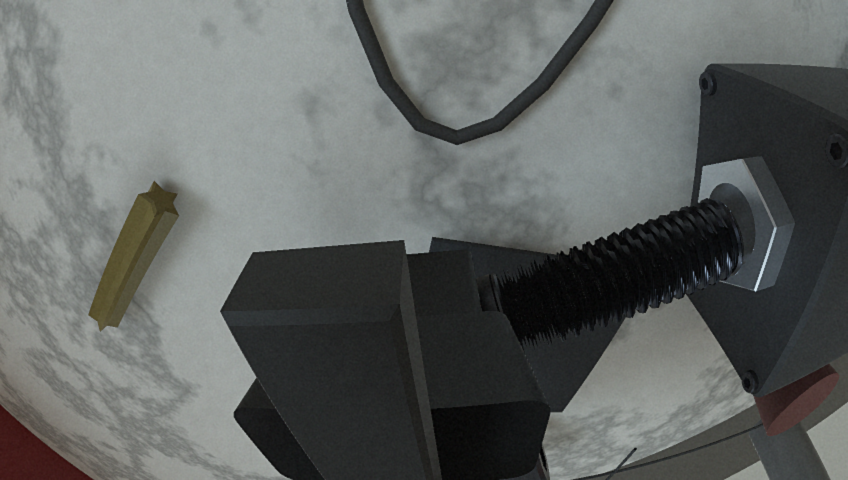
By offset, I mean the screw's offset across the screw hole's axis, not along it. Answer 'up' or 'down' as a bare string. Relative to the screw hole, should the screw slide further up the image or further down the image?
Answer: up
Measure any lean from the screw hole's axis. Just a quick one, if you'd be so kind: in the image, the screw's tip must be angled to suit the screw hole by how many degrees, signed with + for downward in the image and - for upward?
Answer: +8°
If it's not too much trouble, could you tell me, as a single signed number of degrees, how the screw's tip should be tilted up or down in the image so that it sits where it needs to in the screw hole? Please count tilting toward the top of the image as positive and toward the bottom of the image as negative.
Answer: -8°
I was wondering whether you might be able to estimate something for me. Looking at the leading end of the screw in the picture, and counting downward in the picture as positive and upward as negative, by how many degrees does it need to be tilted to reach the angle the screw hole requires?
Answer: +8°
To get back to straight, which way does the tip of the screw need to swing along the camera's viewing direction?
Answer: Away from the camera
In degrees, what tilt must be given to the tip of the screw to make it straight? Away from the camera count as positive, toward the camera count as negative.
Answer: +6°
